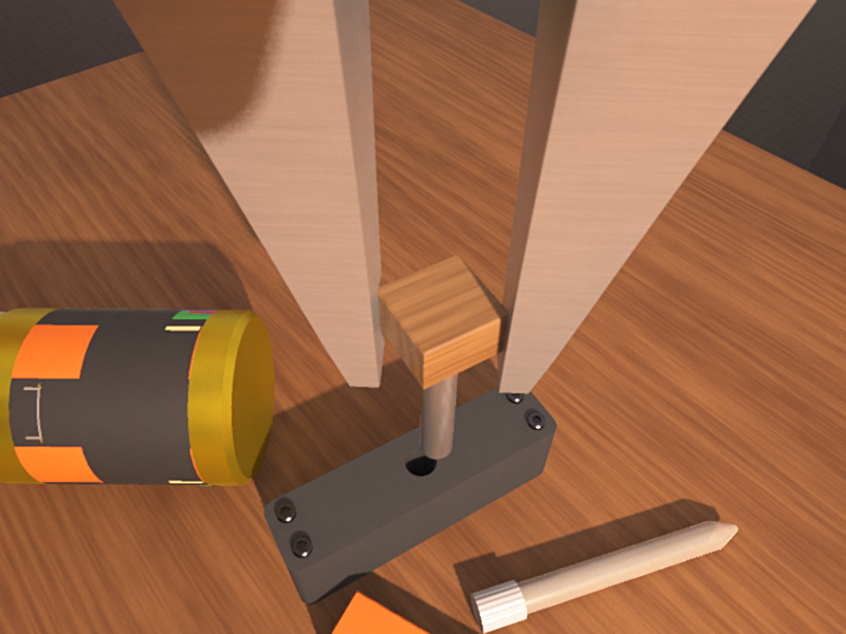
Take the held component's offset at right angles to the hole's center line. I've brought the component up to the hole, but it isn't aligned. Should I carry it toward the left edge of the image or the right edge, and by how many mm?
The left edge, 4.3 mm
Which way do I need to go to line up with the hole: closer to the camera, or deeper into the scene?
Deeper into the scene.
